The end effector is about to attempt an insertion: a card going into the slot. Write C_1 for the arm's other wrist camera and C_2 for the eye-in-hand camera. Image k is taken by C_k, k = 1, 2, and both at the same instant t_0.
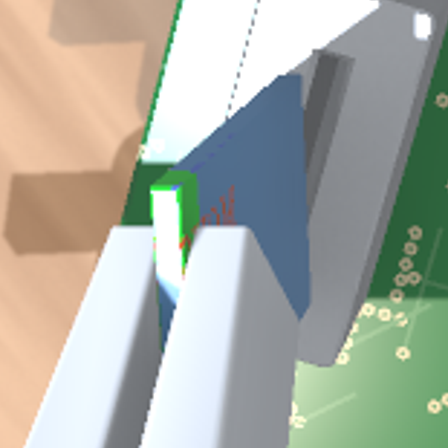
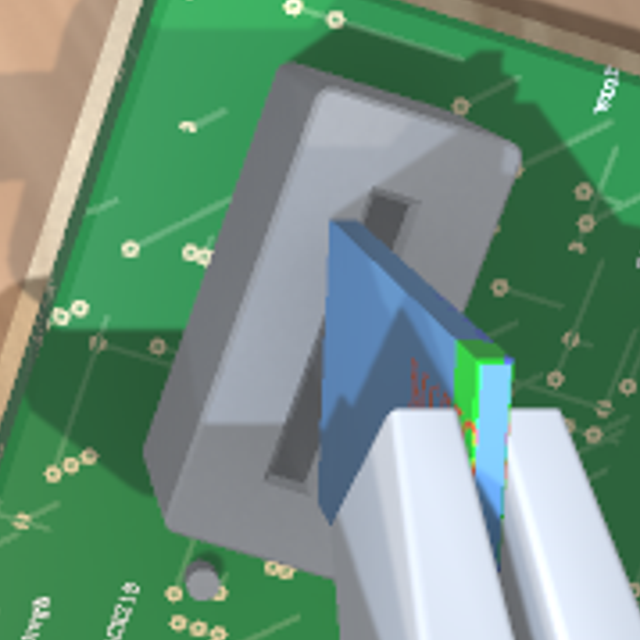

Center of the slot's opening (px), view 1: (300, 174)
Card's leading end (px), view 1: (296, 188)
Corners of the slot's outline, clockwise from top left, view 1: (318, 54), (347, 62), (282, 289), (254, 281)
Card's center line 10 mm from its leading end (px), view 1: (266, 227)
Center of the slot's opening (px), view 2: (341, 343)
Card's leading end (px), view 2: (335, 362)
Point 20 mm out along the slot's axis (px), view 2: (423, 446)
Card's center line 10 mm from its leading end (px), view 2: (372, 410)
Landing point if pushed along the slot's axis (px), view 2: (335, 361)
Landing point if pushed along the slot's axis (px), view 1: (296, 188)
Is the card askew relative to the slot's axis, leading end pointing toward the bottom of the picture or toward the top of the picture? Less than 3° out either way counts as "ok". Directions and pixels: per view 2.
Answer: ok
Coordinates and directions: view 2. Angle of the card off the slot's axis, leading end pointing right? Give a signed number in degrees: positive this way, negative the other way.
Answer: 0
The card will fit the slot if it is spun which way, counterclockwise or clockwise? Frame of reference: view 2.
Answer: clockwise
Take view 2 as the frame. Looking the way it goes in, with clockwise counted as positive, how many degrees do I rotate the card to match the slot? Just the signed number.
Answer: +17
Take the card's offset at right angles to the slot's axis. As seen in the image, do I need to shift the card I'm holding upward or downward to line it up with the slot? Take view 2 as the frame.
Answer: upward
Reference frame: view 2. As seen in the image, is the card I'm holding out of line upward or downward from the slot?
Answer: downward
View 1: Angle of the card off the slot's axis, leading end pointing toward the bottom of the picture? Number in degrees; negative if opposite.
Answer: 0
